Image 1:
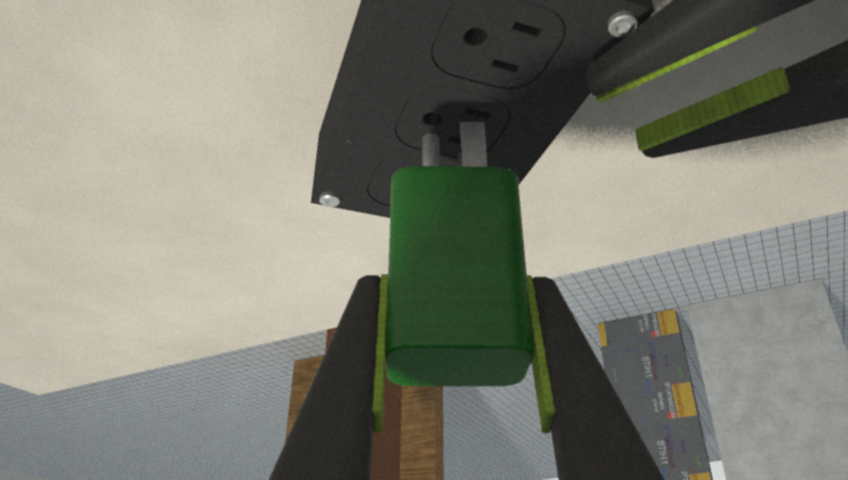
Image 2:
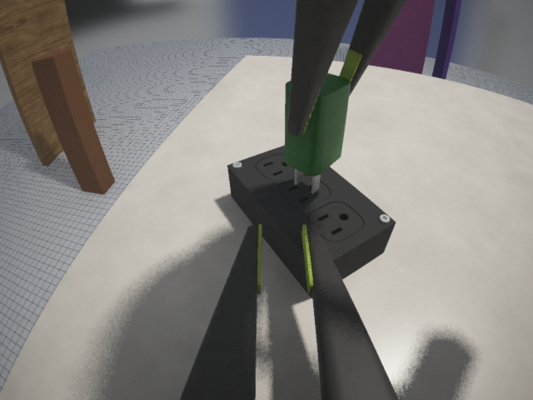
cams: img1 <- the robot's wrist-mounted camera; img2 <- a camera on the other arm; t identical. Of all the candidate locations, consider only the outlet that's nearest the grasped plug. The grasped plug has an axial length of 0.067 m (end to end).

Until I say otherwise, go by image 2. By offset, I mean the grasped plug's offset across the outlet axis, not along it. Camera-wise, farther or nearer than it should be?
Nearer
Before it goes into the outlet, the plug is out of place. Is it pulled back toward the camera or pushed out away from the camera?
Pulled back
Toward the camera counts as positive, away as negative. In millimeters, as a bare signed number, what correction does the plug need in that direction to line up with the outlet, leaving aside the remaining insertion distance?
-2
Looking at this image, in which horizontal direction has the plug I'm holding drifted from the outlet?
To the right.
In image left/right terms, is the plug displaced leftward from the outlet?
No
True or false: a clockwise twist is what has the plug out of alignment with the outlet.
False
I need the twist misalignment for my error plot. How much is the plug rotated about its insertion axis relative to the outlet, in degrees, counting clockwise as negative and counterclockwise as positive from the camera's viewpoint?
18°
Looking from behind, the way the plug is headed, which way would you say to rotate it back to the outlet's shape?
Clockwise.
